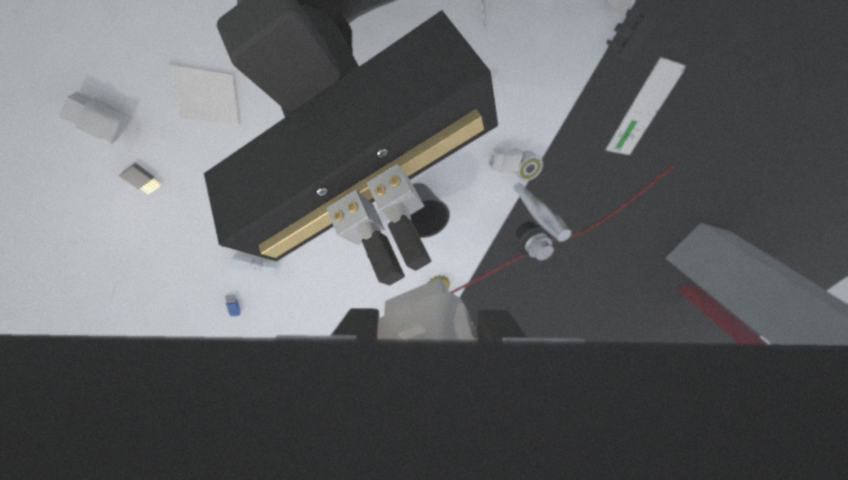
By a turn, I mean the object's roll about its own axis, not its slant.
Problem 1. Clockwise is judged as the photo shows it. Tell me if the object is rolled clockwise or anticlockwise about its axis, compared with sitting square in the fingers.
anticlockwise
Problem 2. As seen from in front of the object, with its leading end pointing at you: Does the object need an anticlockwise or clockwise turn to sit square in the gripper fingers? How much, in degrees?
anticlockwise, 25.0°
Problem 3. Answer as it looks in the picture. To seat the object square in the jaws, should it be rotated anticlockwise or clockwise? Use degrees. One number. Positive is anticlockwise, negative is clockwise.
-25.0
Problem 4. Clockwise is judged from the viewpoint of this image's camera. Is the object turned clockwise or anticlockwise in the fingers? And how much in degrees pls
anticlockwise, 25.0°
